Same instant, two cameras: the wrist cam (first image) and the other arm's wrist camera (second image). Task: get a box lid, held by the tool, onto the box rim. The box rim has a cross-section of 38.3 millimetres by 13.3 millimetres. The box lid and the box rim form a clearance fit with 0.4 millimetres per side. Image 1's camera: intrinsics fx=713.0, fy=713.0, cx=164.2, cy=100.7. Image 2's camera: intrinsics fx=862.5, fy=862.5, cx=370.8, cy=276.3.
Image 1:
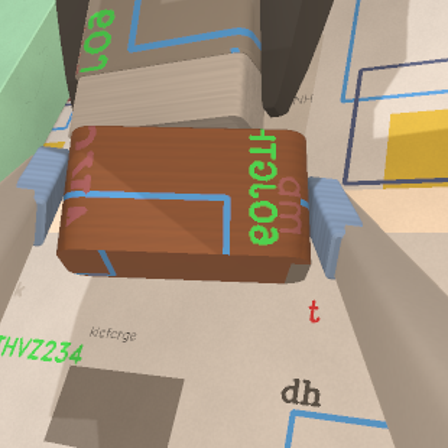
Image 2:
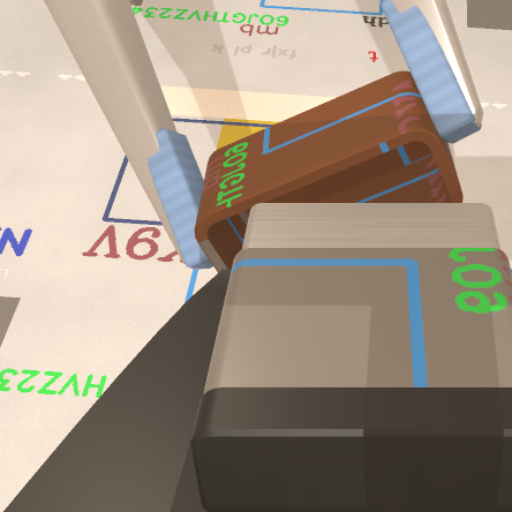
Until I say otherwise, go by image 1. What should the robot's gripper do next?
Swing the box lid's back end 3.1 deg left, pivoting on its leading end. Twist it 23.4 deg counterclockwise, as seen from its back end. Shift the box lid 5 mm left and 5 mm to the far side. Then slide it straight on.
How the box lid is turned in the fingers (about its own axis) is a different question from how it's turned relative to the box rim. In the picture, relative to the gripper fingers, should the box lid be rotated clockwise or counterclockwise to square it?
It should be rotated clockwise.
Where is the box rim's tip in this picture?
(162, 139)
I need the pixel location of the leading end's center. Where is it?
(188, 147)
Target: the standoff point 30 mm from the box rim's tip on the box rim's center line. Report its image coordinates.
(143, 291)
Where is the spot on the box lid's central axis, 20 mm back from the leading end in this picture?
(183, 250)
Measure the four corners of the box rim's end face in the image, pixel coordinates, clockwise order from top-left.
(64, 134), (240, 114), (265, 143), (98, 159)
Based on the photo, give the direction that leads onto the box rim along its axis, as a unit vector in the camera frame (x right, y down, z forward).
[0.11, -0.89, 0.44]
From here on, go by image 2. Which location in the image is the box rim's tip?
(371, 238)
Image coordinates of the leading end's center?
(328, 217)
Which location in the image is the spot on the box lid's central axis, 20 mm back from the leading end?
(326, 159)
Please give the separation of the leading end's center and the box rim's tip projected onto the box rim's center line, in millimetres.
3 mm
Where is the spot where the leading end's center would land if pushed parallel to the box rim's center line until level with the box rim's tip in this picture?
(327, 228)
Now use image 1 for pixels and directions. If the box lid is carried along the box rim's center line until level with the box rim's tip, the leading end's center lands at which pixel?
(189, 131)
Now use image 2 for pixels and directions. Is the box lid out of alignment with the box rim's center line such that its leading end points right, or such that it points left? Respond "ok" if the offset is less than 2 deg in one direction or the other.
Right
